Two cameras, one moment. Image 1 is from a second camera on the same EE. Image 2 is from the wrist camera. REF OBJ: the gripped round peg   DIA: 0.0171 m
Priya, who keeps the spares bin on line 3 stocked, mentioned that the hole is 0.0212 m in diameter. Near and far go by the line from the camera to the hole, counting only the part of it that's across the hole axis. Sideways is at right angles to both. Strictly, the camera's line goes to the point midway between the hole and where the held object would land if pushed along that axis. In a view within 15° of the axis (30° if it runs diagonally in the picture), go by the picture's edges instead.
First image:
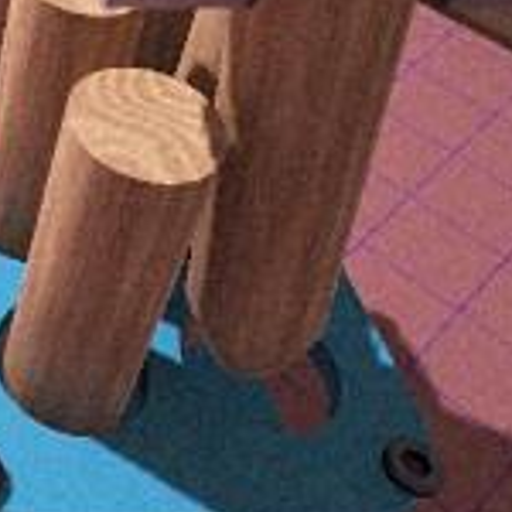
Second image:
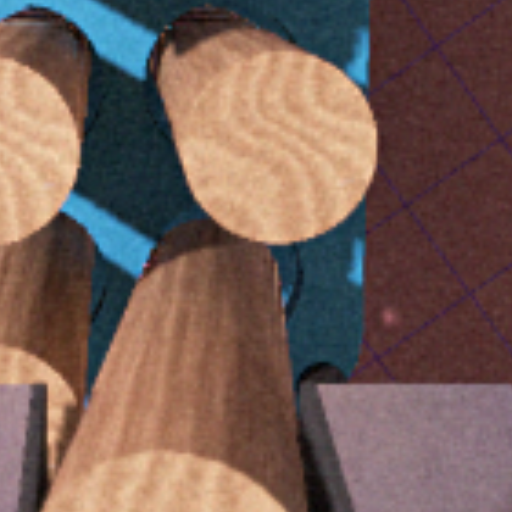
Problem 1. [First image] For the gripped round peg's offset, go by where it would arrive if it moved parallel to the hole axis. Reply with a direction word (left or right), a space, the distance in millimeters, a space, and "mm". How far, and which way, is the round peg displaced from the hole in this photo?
left 2.2 mm
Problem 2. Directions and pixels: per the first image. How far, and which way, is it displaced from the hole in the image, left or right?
2.2 mm left
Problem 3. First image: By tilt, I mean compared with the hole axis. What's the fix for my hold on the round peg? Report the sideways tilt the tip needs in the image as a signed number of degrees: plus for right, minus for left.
-8°
